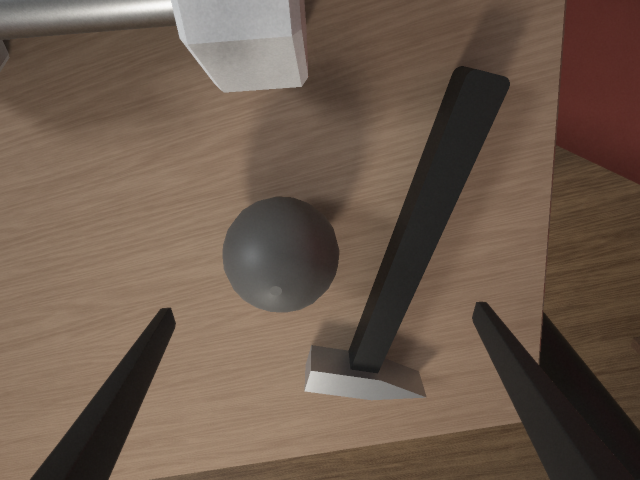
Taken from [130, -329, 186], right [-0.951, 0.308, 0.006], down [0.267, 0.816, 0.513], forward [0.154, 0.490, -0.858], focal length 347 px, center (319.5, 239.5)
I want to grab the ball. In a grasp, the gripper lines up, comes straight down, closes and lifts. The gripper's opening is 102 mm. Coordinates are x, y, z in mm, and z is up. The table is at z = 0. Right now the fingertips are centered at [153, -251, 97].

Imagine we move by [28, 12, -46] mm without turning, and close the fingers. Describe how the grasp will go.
It slips out of the fingers as they lift.
